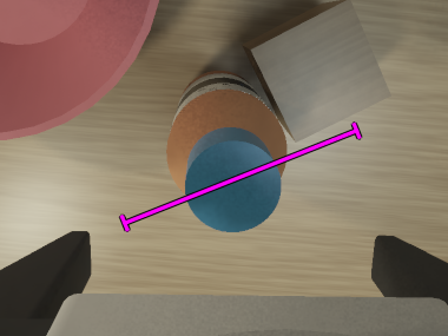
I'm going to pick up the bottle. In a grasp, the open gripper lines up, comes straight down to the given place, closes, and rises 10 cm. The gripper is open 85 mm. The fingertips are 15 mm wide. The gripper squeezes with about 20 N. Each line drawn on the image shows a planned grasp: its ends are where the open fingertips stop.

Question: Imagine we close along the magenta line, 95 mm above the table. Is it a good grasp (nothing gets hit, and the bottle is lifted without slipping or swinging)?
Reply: Yes
